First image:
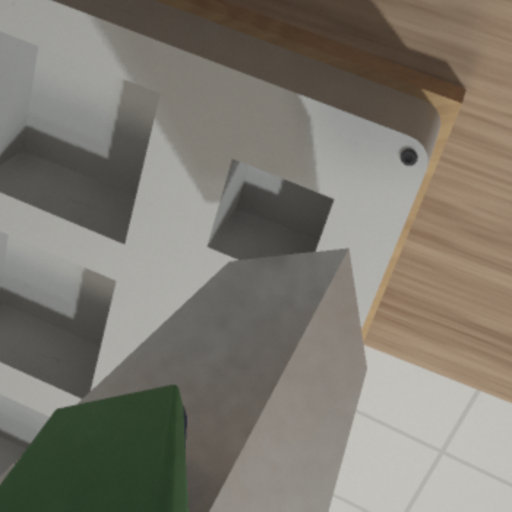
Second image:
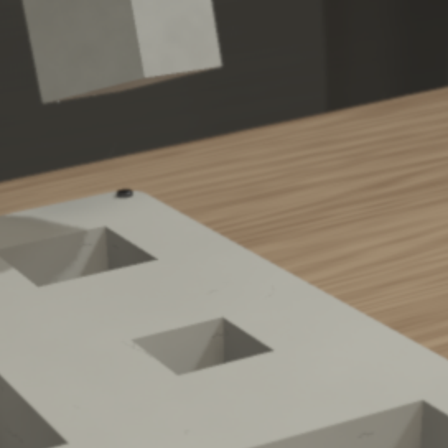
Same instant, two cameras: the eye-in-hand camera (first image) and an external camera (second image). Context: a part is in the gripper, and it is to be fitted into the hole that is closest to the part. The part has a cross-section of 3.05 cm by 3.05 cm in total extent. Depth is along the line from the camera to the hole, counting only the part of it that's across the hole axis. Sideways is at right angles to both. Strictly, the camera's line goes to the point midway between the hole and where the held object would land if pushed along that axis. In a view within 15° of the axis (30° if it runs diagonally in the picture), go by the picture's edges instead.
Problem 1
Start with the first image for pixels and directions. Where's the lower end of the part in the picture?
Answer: (297,314)
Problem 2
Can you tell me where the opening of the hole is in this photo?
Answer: (268,223)
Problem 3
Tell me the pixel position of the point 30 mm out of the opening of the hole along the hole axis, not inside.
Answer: (235,275)
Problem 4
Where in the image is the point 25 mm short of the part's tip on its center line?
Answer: (278,347)
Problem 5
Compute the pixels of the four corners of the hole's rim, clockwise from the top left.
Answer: (232,158), (334,199), (303,286), (206,247)
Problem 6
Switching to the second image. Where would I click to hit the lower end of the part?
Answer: (132,84)
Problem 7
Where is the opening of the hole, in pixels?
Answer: (73,255)
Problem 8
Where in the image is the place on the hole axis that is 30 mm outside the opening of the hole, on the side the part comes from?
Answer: (62,131)
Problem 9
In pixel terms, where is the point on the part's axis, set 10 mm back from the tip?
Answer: (124,40)
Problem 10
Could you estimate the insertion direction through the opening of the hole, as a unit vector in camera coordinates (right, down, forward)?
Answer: [0.09, 0.85, 0.51]
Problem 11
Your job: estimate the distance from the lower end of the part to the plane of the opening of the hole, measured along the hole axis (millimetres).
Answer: 37.3
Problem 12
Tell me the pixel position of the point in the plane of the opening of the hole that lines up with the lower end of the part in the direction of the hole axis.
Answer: (141,237)
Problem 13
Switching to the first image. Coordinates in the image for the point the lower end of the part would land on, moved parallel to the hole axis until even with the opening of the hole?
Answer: (331,244)
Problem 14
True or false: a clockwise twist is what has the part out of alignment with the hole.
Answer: False
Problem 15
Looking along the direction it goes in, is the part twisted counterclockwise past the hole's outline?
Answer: Yes.
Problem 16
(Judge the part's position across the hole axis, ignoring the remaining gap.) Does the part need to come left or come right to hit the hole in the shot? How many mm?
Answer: Left, 18.6 mm
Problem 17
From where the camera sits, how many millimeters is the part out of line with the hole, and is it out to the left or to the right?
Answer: 18.6 mm, to the right
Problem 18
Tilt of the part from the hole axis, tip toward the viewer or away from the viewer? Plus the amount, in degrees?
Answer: 16° away
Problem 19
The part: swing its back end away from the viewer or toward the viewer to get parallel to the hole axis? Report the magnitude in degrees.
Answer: 16° away
